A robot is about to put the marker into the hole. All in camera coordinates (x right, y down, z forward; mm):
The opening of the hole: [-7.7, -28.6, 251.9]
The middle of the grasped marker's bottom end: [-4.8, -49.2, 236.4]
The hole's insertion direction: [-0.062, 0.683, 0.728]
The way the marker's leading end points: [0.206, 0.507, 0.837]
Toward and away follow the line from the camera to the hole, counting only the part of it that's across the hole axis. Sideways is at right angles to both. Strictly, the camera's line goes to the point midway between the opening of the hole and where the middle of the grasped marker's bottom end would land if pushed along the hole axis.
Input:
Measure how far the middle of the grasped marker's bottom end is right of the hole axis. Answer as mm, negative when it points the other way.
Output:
1
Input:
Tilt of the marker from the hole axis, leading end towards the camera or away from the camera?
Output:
Away
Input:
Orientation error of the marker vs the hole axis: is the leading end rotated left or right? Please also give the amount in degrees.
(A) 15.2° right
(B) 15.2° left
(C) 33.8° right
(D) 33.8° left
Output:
A
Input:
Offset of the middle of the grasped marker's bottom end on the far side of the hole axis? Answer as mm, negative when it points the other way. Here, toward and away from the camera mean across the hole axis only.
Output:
4
